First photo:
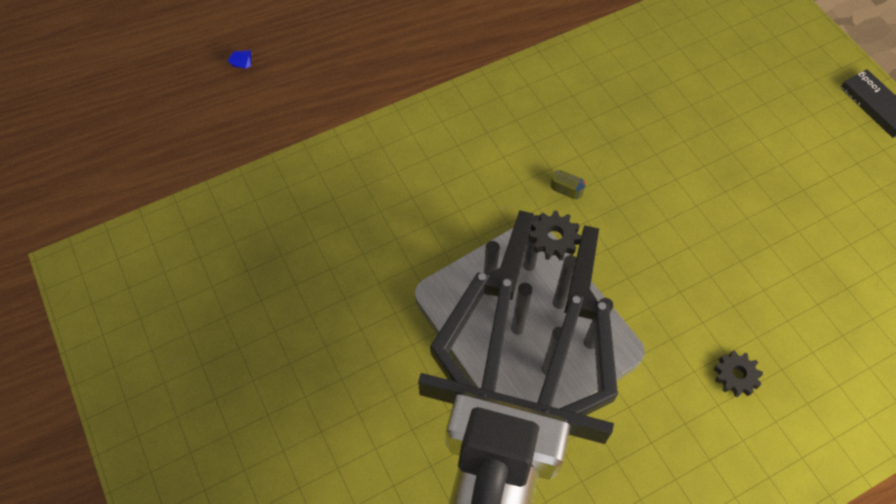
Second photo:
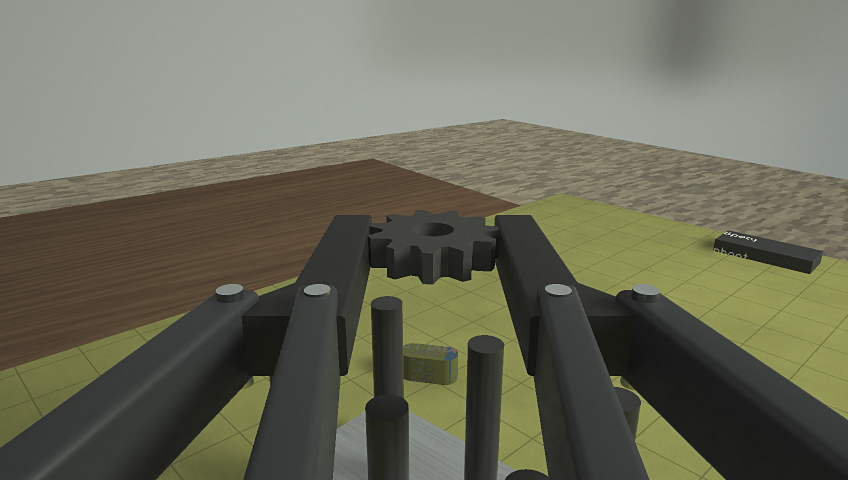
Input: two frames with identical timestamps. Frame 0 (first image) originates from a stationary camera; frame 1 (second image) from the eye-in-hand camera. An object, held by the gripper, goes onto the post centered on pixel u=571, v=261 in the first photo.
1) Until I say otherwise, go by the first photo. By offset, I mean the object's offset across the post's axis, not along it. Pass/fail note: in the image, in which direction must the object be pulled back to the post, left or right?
Right
